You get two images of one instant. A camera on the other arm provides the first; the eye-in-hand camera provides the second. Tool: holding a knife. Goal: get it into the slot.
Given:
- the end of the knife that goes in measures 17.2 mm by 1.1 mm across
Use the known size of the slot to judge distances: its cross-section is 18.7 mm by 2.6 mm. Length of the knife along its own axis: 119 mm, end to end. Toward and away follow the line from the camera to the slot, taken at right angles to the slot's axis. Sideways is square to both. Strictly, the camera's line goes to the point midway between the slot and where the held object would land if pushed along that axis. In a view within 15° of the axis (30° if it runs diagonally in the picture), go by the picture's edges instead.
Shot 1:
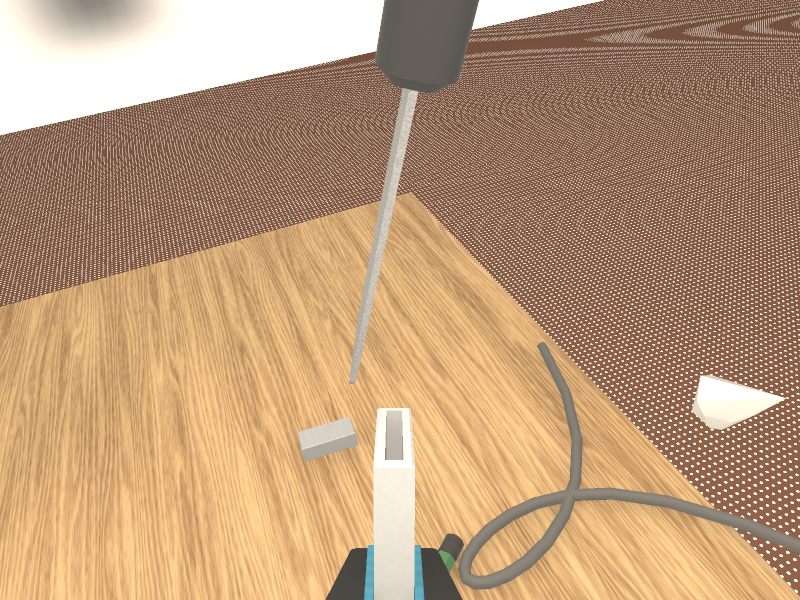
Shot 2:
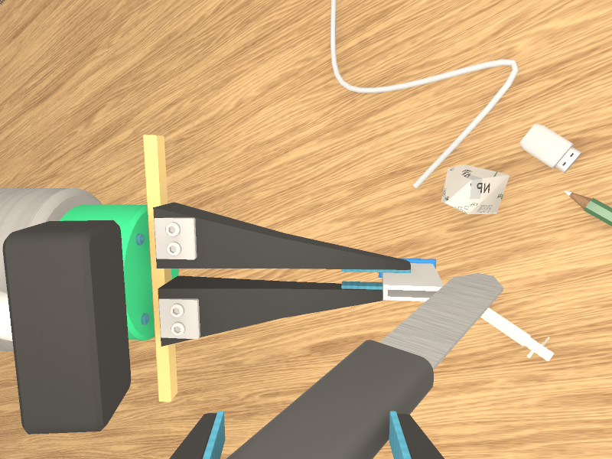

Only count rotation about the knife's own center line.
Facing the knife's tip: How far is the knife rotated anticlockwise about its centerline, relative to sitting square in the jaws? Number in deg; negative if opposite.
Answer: -6
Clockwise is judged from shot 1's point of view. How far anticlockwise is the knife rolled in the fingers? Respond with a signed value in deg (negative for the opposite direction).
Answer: +6
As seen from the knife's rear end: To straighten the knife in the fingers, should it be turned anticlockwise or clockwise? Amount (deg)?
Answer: 6° clockwise
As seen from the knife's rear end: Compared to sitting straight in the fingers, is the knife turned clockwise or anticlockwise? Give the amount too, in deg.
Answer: 6° anticlockwise
